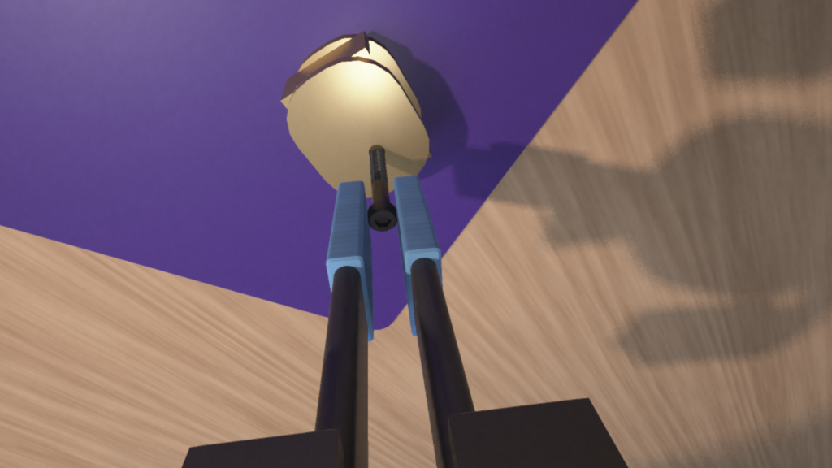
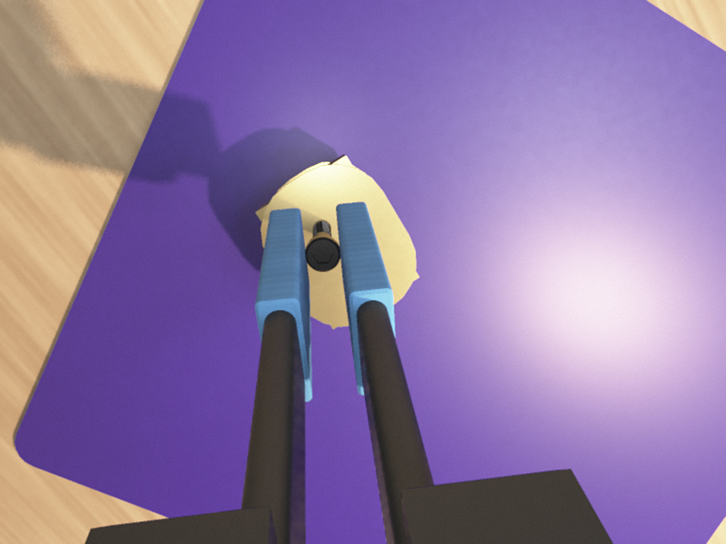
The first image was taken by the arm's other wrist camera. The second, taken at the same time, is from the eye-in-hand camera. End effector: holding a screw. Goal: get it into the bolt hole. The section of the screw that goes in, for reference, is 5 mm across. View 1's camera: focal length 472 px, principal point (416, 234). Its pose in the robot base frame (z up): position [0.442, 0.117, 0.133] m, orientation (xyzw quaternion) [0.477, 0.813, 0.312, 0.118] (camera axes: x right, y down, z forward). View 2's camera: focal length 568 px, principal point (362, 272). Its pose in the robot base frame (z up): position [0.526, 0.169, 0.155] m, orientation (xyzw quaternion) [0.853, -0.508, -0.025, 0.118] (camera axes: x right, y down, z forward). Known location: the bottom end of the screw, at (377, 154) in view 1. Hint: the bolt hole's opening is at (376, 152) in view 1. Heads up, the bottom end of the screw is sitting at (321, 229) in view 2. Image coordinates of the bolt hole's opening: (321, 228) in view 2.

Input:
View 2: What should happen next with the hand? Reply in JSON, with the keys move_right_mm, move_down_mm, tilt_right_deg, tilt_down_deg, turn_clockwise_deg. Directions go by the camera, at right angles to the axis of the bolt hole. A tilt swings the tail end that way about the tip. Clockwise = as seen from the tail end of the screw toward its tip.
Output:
{"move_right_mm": 0.0, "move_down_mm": 0.1, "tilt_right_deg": 0, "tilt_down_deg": 0, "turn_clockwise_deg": 0}
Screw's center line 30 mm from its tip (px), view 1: (381, 209)
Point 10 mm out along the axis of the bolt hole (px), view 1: (378, 168)
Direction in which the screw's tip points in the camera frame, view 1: [-0.11, -0.62, 0.78]
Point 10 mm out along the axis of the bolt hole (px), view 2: (322, 234)
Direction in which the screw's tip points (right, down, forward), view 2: [-0.08, -0.23, 0.97]
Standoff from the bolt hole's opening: 1.7 mm
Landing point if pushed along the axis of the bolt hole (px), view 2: (321, 228)
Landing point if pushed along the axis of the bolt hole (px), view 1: (376, 152)
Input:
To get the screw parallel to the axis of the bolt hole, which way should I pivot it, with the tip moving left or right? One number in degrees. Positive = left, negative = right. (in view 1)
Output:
0
